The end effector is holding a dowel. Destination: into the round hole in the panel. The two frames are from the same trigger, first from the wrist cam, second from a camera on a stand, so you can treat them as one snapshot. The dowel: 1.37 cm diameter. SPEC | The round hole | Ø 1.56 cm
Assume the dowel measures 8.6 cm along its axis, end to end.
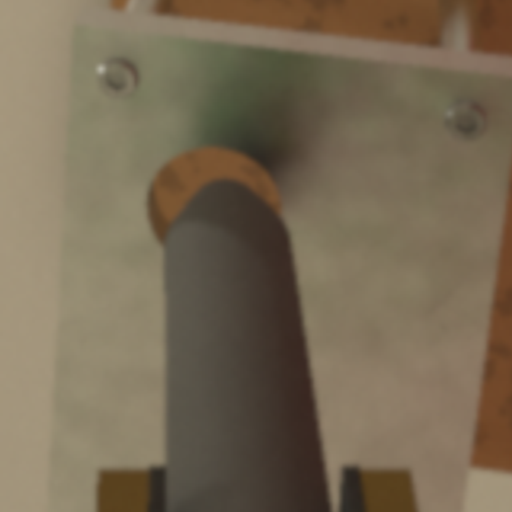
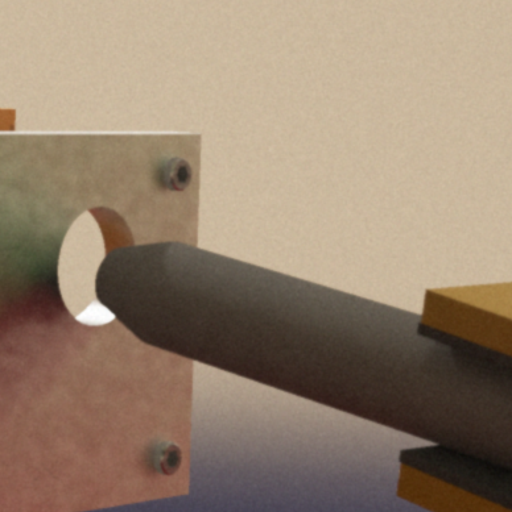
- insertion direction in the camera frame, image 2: [-0.70, -0.05, 0.71]
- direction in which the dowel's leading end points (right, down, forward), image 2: [-0.69, -0.20, 0.70]
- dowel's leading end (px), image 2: [115, 277]
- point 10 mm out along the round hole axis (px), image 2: [157, 272]
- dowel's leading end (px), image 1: [224, 211]
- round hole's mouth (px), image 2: [98, 266]
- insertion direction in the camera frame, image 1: [0.13, -0.26, 0.96]
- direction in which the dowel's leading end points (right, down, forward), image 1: [-0.02, -0.28, 0.96]

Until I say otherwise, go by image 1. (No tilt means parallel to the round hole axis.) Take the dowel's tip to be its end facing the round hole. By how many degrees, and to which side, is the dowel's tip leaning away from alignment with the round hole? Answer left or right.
9 degrees, left

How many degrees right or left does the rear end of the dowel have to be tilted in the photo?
9° left.
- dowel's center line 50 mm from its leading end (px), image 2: [438, 381]
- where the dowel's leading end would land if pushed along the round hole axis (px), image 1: [227, 202]

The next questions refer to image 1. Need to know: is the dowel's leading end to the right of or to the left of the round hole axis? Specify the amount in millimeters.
right, 1.2 mm

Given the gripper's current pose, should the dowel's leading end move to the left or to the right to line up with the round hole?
left
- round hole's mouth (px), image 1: [213, 210]
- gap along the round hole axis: 2.1 mm
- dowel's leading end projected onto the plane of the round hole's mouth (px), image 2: [103, 276]

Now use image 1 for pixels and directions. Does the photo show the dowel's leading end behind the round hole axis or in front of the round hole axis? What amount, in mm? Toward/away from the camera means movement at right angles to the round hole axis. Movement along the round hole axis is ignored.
in front, 1.4 mm

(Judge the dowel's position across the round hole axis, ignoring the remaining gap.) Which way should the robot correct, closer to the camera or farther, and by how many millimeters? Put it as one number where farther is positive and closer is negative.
+1.4 mm

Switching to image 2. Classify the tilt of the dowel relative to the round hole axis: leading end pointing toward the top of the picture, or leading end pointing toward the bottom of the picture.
up

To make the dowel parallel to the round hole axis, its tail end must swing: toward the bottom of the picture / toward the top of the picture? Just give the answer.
up
